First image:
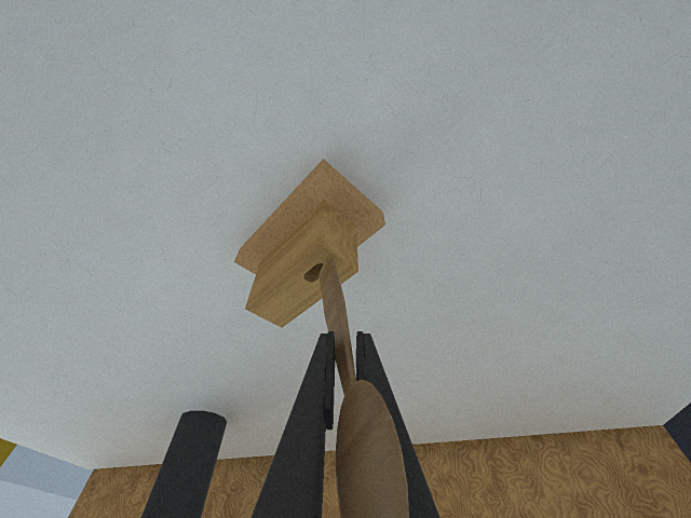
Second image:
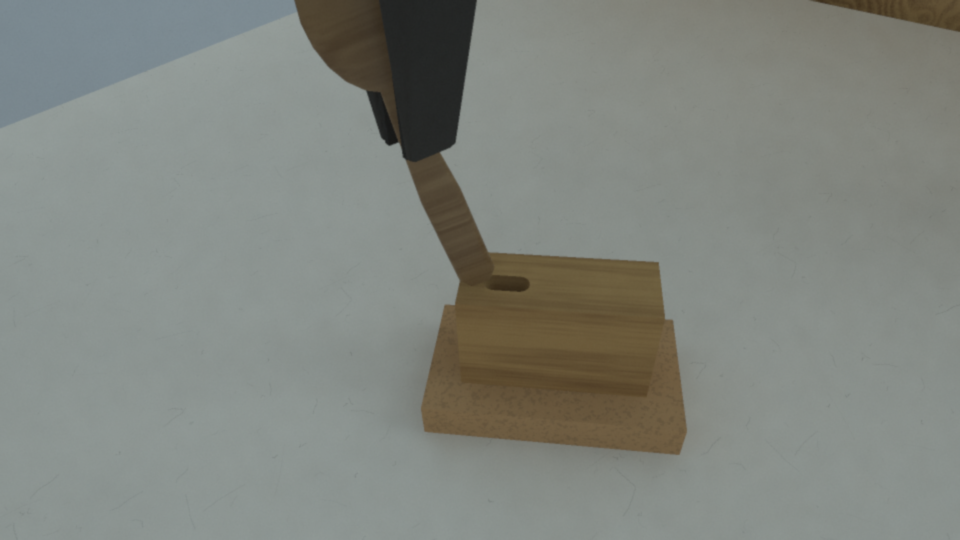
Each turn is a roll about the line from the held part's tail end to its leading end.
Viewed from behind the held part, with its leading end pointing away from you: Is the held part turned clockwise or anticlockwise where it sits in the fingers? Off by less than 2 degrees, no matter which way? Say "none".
clockwise
